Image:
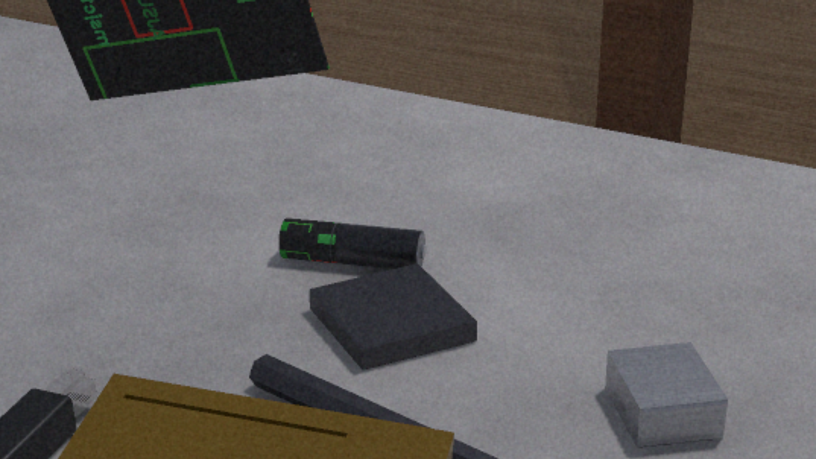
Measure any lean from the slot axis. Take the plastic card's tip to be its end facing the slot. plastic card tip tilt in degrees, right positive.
18

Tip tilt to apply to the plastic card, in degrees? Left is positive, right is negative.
+18°

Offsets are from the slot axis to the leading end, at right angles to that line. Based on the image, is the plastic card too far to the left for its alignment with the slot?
Yes

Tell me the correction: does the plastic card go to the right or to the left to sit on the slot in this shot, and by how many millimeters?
To the right, 7 millimeters

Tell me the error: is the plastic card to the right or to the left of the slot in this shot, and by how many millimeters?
To the left, 7 millimeters

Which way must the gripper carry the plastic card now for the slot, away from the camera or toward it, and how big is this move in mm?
Toward the camera, 2 mm.

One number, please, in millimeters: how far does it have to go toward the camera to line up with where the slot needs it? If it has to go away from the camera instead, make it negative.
+2 mm

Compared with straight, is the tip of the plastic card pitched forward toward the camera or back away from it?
The tip is pitched back away from the camera.
